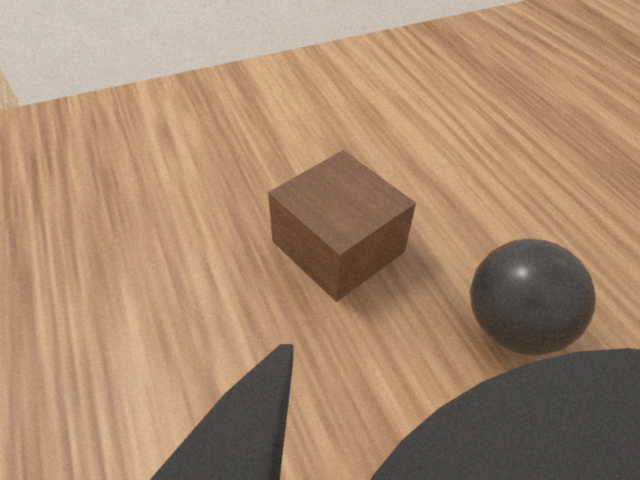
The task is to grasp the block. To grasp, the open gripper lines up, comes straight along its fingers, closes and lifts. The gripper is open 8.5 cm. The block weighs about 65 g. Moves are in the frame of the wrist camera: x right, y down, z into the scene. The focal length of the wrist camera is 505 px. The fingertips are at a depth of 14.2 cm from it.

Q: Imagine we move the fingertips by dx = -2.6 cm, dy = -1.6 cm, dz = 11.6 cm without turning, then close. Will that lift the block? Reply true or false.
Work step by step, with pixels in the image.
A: Open fingertips: [253, 271] and [420, 274]
Their height above the table: 1.1 cm
Way in: clear.
The fingers overlap it by 1.5 cm from their tips.
They meet a corner or a slope.
That's too steep for friction to hold.
Answer: false
